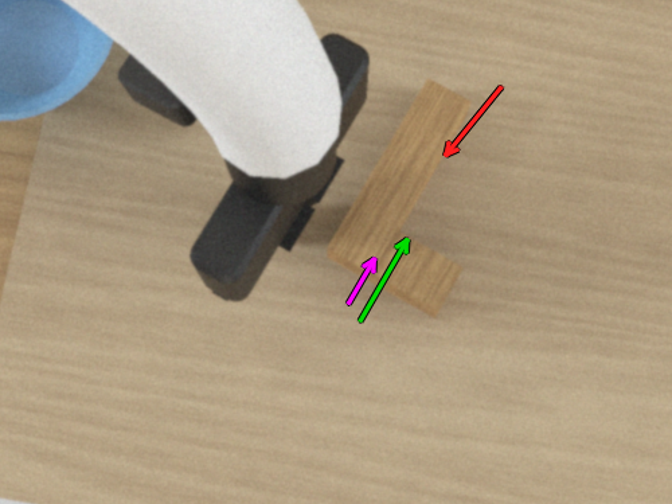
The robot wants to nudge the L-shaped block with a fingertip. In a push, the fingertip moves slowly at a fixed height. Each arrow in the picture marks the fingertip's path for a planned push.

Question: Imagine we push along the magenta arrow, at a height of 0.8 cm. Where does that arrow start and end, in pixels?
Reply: From (348, 303) to (374, 259)

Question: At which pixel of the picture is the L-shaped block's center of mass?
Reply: (403, 205)

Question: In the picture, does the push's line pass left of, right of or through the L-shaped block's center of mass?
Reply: Through it

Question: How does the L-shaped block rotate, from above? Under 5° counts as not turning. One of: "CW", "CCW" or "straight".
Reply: straight
